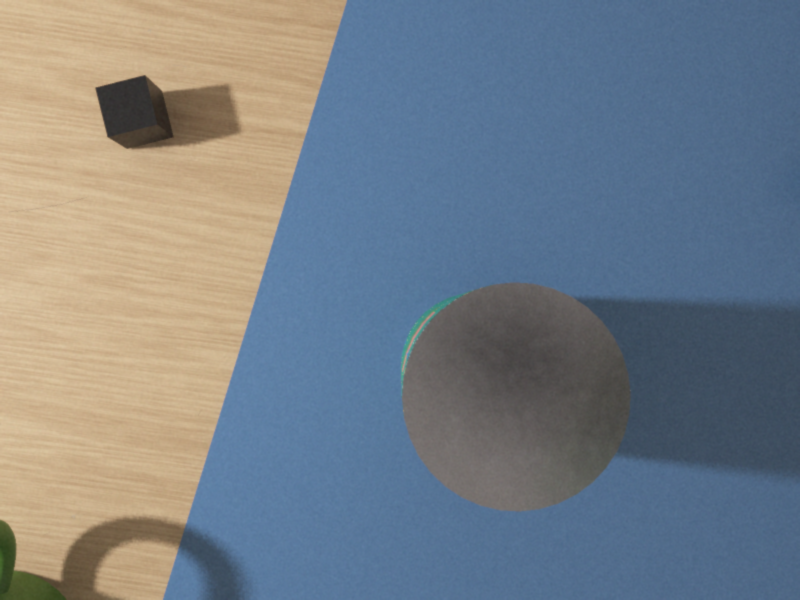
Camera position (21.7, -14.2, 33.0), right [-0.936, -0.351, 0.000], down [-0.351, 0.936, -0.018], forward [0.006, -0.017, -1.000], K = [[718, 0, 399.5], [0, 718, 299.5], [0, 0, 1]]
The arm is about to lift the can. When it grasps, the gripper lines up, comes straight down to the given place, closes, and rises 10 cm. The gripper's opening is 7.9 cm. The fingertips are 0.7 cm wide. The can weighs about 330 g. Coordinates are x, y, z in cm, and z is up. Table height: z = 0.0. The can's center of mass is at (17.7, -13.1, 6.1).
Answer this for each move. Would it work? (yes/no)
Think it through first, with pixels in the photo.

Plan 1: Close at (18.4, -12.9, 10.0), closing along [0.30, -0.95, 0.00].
Open fingertips: (477, 511) and (489, 264)
Their height above the table: 10.0 cm
Way in: clear.
The fingers overlap it by 2.2 cm from their tips.
Width at the pads: 6.5 cm
Once gripped, the pads press on it about 10° from head-on.
Weight: about 330 g
Center of mass: (489, 377), 0.7 cm horizontally from the middle of where it's gripped
The pads can hold that.
Answer: yes
